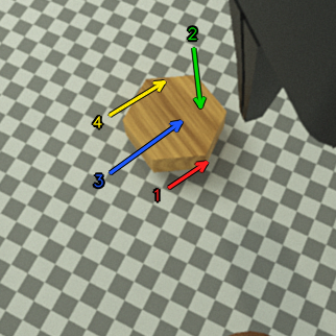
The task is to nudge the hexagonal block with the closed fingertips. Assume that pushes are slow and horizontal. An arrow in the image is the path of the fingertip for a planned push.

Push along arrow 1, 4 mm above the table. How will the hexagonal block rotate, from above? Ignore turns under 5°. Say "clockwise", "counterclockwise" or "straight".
counterclockwise
